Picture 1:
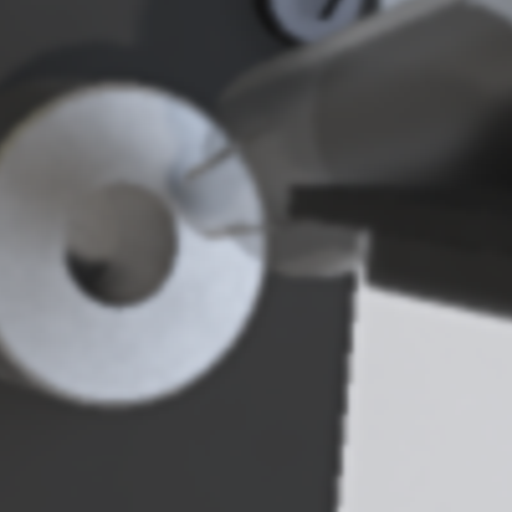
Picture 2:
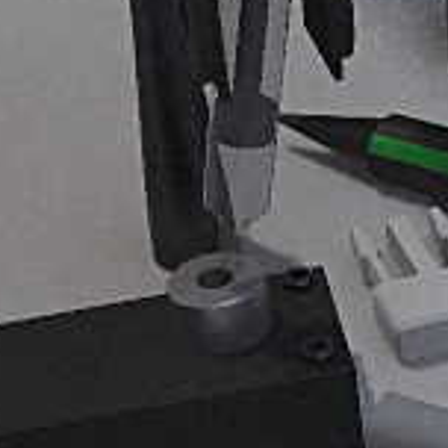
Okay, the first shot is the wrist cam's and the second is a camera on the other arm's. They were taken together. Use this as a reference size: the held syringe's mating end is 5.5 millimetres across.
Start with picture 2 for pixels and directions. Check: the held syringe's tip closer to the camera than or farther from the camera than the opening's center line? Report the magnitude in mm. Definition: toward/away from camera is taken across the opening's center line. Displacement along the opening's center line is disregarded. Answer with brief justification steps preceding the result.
Picture 2: tip at (231, 266), opening at (215, 278)
Picture 1: tip at (214, 200), opening at (121, 245)
Let g be the gap along the axis, d the offset away from picture 2's camera, and s the offset to the right in picture 2
s ≈ 3.1 mm
In picture 2 it looks 1.5 mm out along the axis: 0.85 g + 0.53 d = 1.5
In picture 1 it looks 4.6 mm out along the axis: 0.38 g - 0.92 d - 0.07 s = 4.6
Solving: g = 4.0 mm, d = -3.6 mm
Answer: closer, 3.6 mm

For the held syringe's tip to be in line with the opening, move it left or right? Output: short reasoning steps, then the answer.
Tip at (231, 266), opening at (215, 278)
Gap along the axis ≈ 4.0 mm
Pushed straight in, it lands at (234, 285)
Its miss has a component of 17.6 px right
Scale that way ≈ 5.61 px/mm
Offset = 17.6 / 5.61 = 3.1 mm
Answer: left

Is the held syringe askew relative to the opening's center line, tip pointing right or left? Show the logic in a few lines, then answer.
Tip at (231, 266)
30 mm back along its center line: (244, 110)
If it were straight, that would be at (208, 115)
The difference has a component of 36.7 px right
At about 6.0 px/mm, that's 36.7 / 6.0 = 6.1 mm
Its rear end leans asin(6.1 / 30) = 12° that way, so its tip points left
Answer: left

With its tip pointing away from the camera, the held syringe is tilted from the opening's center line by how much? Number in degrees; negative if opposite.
-1
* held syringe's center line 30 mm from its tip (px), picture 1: (450, 111)
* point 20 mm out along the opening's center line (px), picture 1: (264, 274)
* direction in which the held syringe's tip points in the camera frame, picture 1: [-0.32, 0.27, 0.91]
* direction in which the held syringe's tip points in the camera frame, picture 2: [-0.14, 0.84, 0.52]
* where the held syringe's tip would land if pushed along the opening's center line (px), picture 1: (186, 196)
